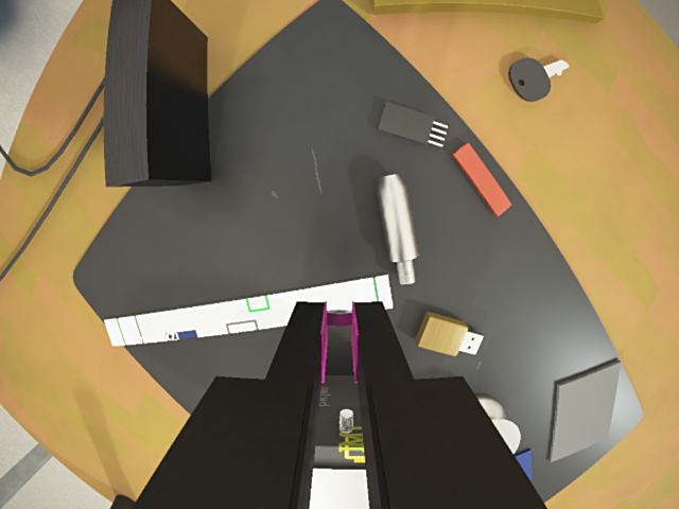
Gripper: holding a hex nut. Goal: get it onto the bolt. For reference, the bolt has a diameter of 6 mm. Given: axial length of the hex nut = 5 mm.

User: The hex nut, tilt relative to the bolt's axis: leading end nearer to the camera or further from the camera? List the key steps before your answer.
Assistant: If it were straight, the hex nut would be seen about 69° from end-on
It's seen about 78° from end-on
Its tail end leans 78 - 69 = 9° further from the camera, so its leading end points nearer to the camera
Answer: Nearer
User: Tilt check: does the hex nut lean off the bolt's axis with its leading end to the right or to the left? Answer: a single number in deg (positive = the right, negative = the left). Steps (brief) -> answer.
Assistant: Leading end at [339, 324]
10 mm back along its center line: [339, 298]
If it were straight, that would be at [339, 299]
The difference has a component of 0.1 px to the right
At about 2.6 px/mm, that's 0.1 / 2.6 = 0.0 mm
Its tail end leans asin(0.0 / 10) = 0° that way
Answer: 0
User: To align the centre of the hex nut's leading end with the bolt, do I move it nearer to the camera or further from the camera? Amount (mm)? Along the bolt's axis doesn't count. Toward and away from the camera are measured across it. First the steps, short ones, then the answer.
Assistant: Leading end at [339, 324], bolt at [346, 412]
Gap along the axis ≈ 41.9 mm
Pushed straight on, it lands at [339, 412]
Its miss has a component of 0.6 px further from the camera
Scale that way ≈ 1.29 px/mm
Offset = 0.6 / 1.29 = 0.5 mm
Answer: 0.5 mm nearer
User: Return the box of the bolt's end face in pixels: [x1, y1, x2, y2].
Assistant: [339, 409, 353, 416]
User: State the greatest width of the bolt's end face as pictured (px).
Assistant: 13
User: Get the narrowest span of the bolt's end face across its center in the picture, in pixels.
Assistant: 7
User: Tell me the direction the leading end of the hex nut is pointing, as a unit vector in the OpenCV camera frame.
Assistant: [-0.01, 1.00, 0.01]
